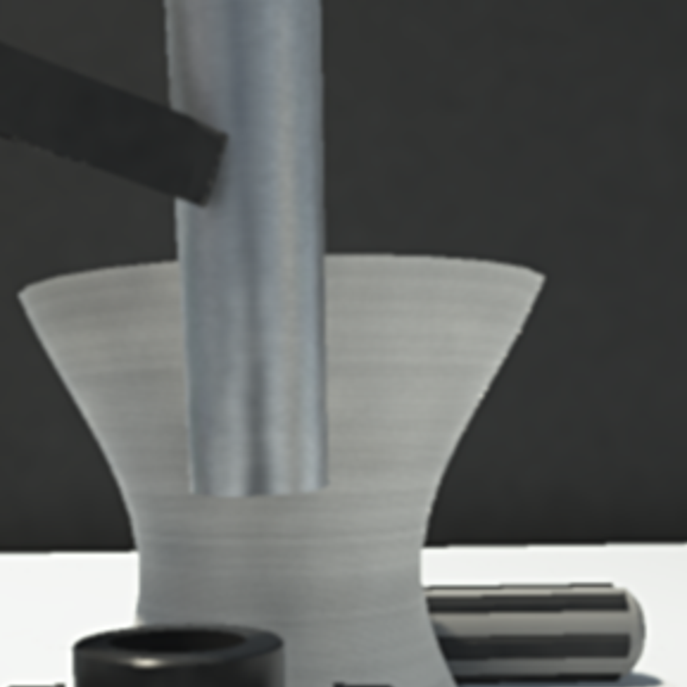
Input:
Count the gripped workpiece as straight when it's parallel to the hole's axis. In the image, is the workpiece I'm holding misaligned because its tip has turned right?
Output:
Yes

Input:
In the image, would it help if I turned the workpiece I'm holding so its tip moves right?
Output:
No

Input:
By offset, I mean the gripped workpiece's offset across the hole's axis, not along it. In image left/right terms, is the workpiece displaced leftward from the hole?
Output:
No

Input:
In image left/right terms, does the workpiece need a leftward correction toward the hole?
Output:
Yes

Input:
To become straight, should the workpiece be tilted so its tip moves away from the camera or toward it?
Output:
It should be tilted so its tip moves toward the camera.
